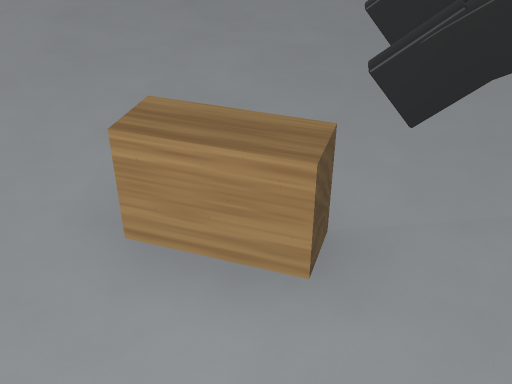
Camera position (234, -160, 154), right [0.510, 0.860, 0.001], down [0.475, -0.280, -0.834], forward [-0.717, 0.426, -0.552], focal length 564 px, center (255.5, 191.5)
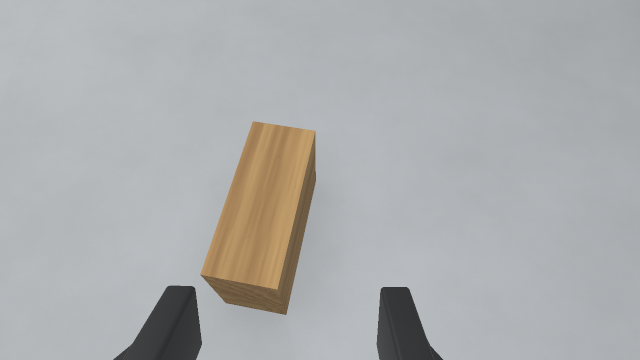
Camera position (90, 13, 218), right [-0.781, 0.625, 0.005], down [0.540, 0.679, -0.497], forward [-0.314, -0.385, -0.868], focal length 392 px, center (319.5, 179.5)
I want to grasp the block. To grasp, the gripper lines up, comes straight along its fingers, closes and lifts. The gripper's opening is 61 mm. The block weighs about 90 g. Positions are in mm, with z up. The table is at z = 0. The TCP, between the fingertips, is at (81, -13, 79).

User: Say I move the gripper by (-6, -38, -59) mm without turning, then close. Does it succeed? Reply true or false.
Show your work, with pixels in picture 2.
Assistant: Open fingertips: (202, 271) and (320, 272)
Their height above the table: 20 mm
Way in: clear.
The fingers overlap it by 32 mm from their tips.
Width at the pads: 36 mm
Once gripped, the pads press on it about 5° from head-on.
Weight: about 90 g
Center of mass: (269, 218)
The pads can hold that.
Answer: true
